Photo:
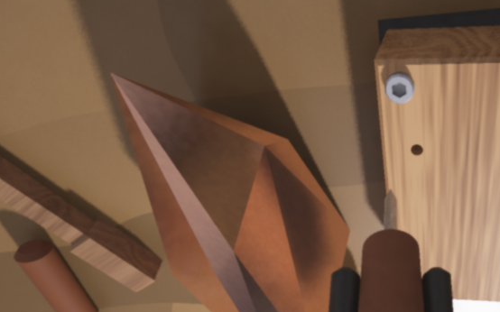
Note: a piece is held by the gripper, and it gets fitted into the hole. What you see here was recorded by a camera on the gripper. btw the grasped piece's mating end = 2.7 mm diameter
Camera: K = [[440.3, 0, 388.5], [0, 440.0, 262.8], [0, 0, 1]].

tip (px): [390, 189]
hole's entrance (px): [416, 150]
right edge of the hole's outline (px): [423, 151]
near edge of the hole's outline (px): [418, 144]
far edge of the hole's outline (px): [415, 155]
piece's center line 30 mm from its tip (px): [391, 291]
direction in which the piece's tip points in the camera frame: [0.00, -0.71, 0.70]
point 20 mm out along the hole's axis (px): [408, 198]
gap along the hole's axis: 15.9 mm
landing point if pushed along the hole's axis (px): [399, 152]
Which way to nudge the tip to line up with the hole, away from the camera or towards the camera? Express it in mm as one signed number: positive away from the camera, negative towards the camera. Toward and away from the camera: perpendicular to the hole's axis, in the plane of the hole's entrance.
-1.8
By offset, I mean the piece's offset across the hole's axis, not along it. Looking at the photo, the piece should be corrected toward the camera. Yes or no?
Yes
